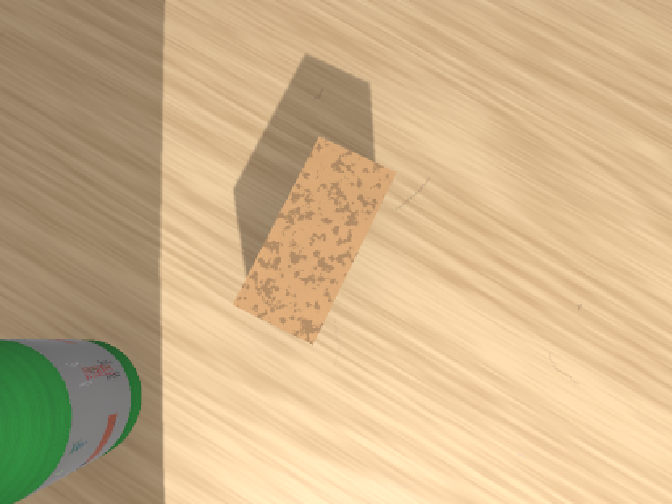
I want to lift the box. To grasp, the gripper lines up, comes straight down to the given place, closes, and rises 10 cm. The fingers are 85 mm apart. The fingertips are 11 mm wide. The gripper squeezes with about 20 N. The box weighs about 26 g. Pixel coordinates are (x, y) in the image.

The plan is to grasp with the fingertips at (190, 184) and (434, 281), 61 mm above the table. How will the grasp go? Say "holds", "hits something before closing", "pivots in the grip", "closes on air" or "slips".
closes on air
